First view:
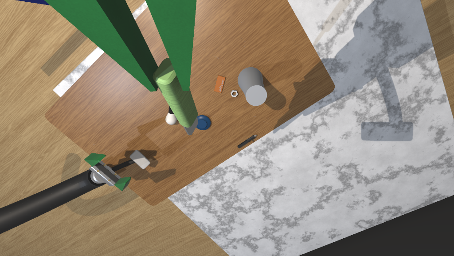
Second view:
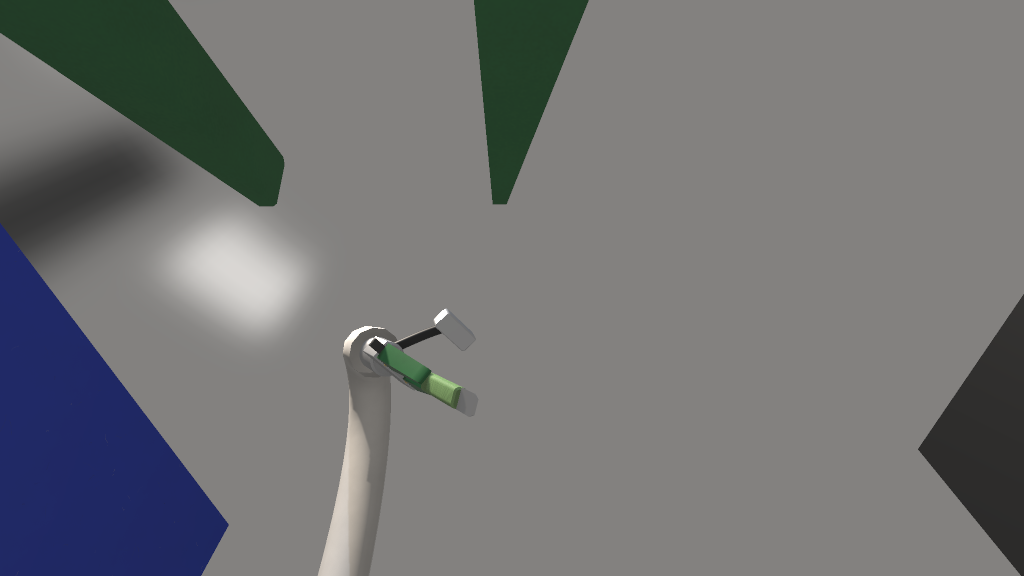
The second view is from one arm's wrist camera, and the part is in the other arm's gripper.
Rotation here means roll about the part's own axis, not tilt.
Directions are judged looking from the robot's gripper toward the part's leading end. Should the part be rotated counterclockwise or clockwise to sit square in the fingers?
counterclockwise
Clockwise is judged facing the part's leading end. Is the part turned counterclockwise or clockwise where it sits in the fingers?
counterclockwise
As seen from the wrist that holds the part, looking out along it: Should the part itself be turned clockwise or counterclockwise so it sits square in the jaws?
counterclockwise
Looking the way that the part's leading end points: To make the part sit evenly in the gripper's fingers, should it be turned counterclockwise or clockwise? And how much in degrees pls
counterclockwise, 27°
